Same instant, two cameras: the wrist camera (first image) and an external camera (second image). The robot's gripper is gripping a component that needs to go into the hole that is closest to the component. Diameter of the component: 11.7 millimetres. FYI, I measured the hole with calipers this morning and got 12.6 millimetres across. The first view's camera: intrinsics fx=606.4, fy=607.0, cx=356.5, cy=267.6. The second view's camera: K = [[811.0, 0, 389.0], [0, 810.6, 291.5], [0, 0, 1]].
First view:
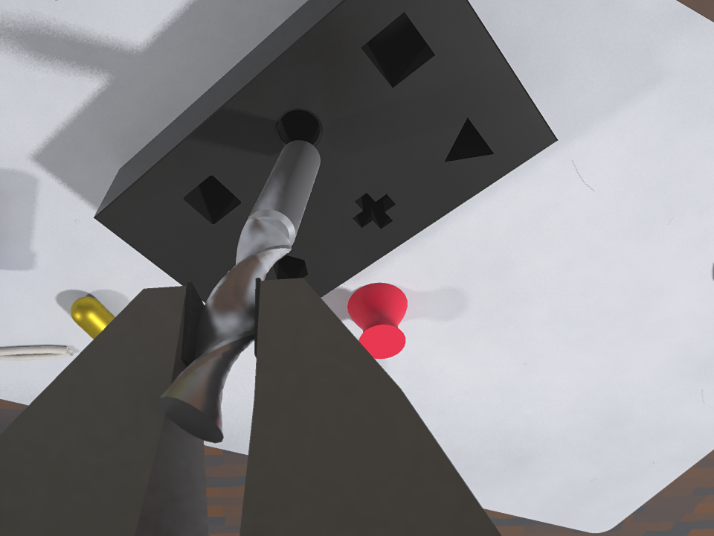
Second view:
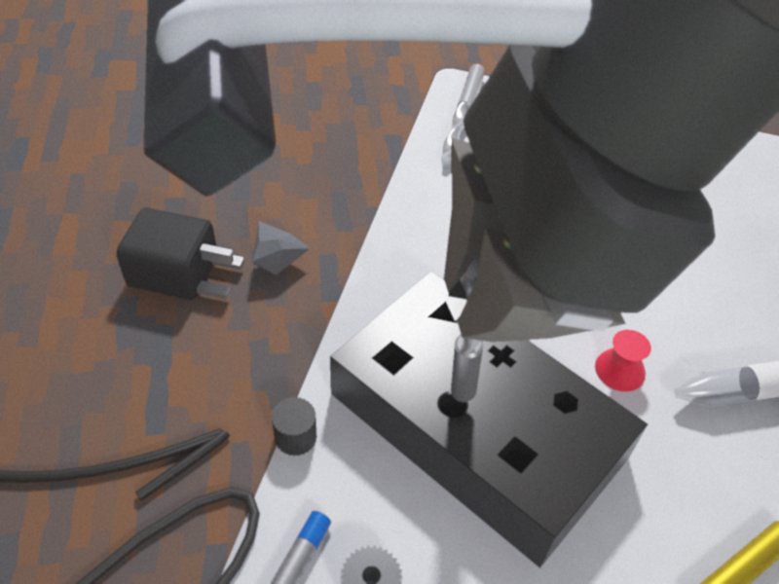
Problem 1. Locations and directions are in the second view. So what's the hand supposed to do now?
Tilt the component's rear end 2.1 degrees right and 9.1 degrees farther from the camera, pivoting on its leading end. Shift the component 3.6 mm left and 2.1 mm closer to the camera. Then guide it straight in.
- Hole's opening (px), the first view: (298, 131)
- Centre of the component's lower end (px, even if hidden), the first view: (301, 158)
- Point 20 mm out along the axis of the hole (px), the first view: (297, 162)
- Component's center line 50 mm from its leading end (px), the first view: (265, 242)
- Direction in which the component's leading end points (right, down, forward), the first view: [0.08, -0.53, 0.85]
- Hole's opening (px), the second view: (452, 404)
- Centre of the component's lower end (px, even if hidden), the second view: (463, 390)
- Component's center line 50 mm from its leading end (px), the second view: (469, 339)
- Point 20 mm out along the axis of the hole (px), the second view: (457, 380)
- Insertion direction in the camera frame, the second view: [-0.04, 0.63, 0.77]
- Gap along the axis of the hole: 9.5 mm
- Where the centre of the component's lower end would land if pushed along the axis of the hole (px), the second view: (461, 402)
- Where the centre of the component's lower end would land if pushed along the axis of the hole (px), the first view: (301, 143)
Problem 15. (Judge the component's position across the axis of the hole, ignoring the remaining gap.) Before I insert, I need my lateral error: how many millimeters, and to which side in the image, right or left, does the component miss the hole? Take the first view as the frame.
1.0 mm, right
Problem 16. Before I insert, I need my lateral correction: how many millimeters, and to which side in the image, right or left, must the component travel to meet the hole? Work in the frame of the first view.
1.0 mm, left
